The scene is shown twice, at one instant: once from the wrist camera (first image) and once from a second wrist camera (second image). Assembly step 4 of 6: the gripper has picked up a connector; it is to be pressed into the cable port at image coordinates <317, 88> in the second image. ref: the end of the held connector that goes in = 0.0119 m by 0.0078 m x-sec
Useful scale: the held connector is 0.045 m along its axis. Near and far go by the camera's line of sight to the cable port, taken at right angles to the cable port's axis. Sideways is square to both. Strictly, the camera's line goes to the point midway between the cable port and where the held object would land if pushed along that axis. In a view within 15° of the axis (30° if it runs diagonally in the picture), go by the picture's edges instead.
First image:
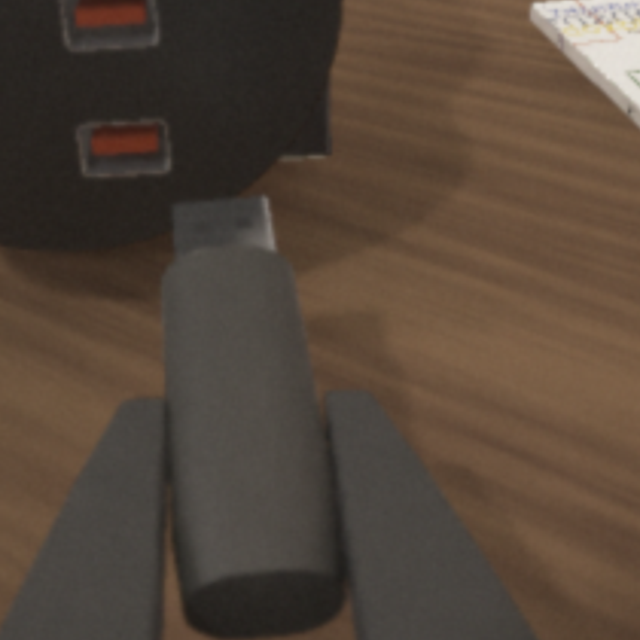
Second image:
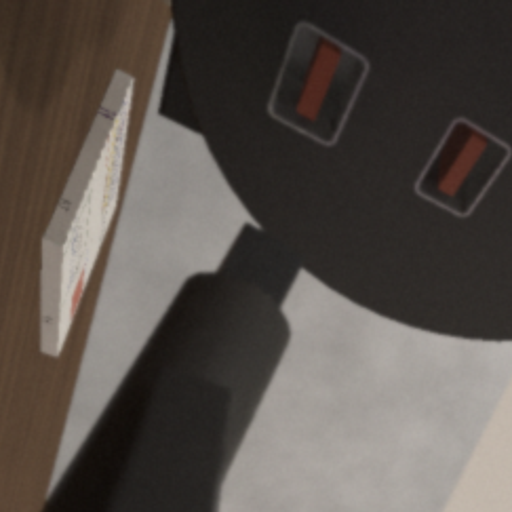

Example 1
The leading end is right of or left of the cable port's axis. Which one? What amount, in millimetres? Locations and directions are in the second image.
left, 2 mm
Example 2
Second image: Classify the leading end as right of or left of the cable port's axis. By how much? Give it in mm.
left, 2 mm
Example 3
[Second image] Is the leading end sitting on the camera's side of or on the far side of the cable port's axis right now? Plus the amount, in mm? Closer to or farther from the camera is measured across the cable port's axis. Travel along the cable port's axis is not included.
far side, 14 mm
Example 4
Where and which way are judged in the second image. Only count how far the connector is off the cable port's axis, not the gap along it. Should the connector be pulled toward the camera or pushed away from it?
pulled
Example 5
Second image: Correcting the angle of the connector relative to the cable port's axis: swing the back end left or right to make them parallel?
right
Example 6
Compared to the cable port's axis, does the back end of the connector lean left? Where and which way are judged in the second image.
yes
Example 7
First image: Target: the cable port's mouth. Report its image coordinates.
[124, 148]
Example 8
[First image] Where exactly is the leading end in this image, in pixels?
[220, 220]
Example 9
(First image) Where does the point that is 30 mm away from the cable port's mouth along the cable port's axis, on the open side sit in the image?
[105, 288]
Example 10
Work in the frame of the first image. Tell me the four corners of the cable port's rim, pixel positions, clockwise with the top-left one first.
[78, 126], [164, 121], [168, 170], [85, 175]
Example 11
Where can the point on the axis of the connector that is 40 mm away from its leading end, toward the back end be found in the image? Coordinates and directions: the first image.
[258, 548]
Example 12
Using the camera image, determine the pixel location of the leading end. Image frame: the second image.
[263, 268]
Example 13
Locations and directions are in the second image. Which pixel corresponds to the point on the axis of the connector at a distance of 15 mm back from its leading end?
[216, 354]
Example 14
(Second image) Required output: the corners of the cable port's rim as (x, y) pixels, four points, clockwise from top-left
[300, 21], [367, 62], [331, 144], [269, 112]
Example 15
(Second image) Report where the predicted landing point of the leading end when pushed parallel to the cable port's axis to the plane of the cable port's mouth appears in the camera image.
[285, 174]
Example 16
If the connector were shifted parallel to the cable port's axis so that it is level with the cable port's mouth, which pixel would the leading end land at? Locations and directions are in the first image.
[217, 141]
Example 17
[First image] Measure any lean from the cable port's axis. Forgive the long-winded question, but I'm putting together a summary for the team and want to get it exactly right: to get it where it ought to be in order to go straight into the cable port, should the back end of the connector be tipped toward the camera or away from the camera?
Toward
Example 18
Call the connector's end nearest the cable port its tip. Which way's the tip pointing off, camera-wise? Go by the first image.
Toward the camera.
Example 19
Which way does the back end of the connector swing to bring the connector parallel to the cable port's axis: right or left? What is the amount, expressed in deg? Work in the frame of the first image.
left, 4.5 degrees
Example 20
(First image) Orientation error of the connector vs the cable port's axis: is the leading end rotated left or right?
left
